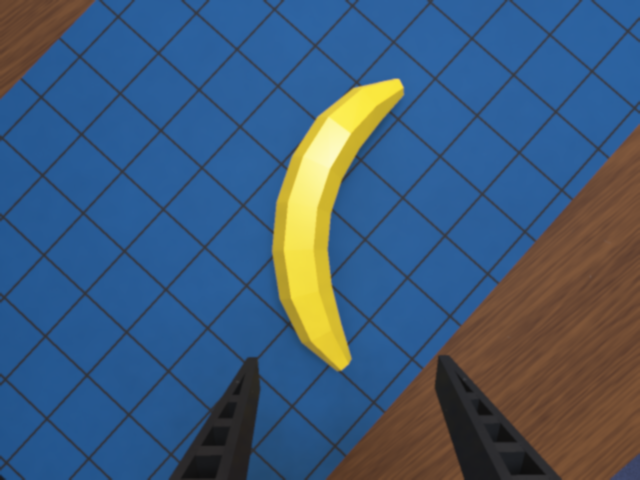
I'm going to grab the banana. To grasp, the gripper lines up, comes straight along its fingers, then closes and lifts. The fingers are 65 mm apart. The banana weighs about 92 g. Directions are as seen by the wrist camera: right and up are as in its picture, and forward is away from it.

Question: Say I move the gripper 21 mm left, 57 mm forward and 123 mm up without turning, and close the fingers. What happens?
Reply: The fingers miss it, and close on air.
